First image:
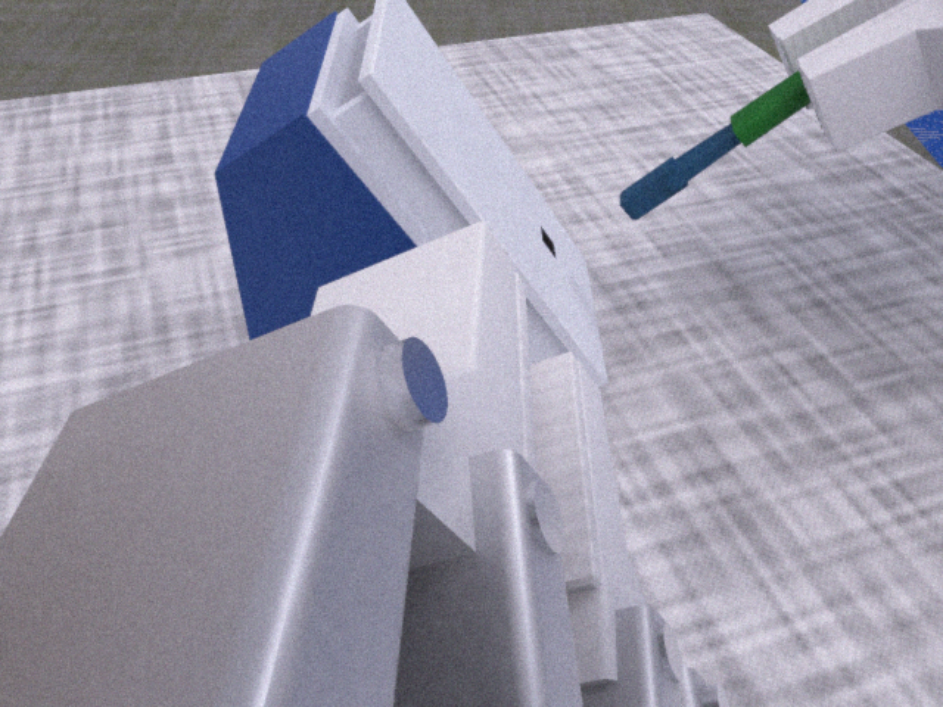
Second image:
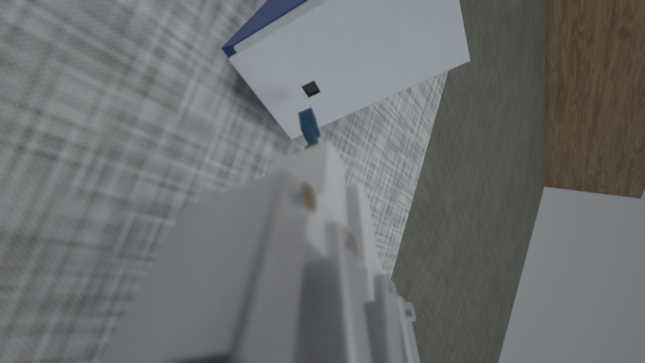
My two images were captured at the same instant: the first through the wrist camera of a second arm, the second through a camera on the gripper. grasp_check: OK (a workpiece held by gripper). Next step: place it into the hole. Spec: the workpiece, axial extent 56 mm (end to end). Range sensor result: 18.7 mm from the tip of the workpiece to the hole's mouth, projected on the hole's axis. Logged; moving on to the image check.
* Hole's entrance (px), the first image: [548, 242]
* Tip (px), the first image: [626, 207]
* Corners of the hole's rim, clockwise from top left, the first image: [541, 226], [553, 243], [555, 258], [543, 240]
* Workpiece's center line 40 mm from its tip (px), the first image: [794, 93]
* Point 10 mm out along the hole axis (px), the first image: [587, 221]
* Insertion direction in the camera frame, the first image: [-0.84, 0.42, 0.36]
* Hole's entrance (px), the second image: [311, 89]
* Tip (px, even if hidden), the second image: [307, 114]
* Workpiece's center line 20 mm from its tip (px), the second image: [312, 142]
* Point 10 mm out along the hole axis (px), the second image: [310, 102]
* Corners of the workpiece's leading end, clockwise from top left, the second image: [299, 112], [310, 107], [314, 117], [303, 122]
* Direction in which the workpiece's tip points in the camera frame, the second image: [-0.13, -0.63, 0.77]
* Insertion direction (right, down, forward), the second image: [-0.01, -0.73, 0.68]
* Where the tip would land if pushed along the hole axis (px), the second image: [308, 89]
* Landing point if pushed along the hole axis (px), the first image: [550, 247]

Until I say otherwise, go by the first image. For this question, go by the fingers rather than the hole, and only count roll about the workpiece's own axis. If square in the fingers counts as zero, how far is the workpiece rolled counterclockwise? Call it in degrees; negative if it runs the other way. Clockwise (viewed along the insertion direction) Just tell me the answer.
-9

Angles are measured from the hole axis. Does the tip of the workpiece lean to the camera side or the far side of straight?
It leans to the far side, by 9°.

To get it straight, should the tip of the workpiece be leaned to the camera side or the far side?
Lean it 9° to the camera side.

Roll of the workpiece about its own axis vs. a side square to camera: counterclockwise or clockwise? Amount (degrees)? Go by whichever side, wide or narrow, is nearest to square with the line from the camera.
Unclear from this view: probably between 2° counterclockwise and 30° counterclockwise. A closer look or another angle would help.

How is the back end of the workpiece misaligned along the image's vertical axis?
Tilted up

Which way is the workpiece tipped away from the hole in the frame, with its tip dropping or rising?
dropping

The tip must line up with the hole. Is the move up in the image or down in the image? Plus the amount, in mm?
Up, 1.2 mm

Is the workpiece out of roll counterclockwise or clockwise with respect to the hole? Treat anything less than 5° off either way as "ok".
Clockwise

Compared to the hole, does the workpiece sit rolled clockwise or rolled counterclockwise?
Clockwise
